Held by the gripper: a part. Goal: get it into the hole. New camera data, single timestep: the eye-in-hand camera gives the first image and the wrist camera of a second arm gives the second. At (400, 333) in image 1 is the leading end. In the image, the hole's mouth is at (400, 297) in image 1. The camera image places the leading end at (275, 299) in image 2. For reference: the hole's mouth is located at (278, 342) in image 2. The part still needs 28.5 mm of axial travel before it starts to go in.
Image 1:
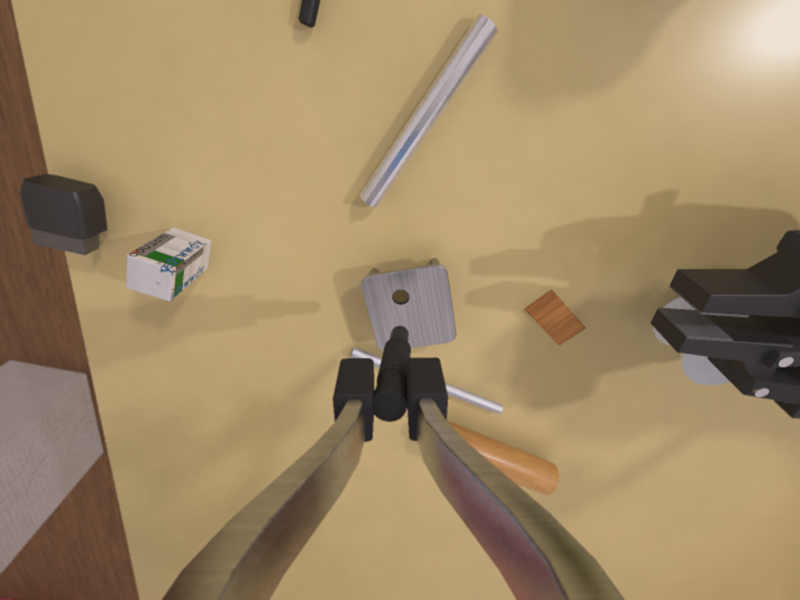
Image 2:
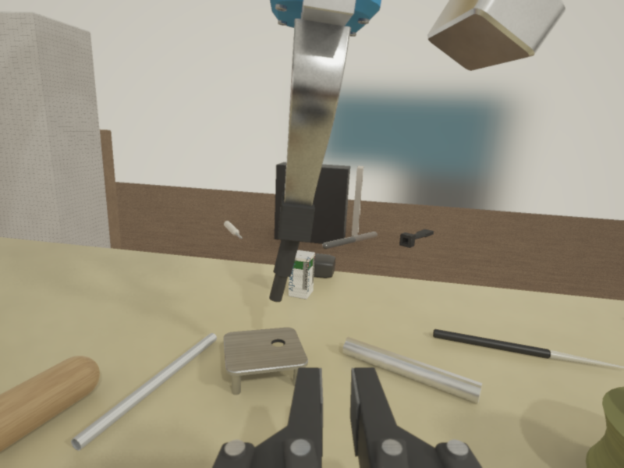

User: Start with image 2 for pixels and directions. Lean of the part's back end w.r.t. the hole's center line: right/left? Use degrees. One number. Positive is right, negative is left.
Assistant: 12

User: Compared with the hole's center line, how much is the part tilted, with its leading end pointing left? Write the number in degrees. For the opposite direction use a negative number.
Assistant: 12

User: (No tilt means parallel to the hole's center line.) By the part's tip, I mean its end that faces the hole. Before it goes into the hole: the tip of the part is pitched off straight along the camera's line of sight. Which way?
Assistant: Toward the lens

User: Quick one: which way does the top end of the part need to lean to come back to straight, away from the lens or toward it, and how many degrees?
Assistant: Toward the lens, 2°
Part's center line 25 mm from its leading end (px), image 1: (396, 358)
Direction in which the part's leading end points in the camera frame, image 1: [0.06, -0.29, 0.96]
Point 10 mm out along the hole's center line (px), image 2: (278, 327)
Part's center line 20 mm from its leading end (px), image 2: (283, 267)
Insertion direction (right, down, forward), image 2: [-0.05, 0.96, 0.27]
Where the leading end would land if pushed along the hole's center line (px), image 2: (274, 343)
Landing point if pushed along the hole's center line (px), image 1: (401, 301)
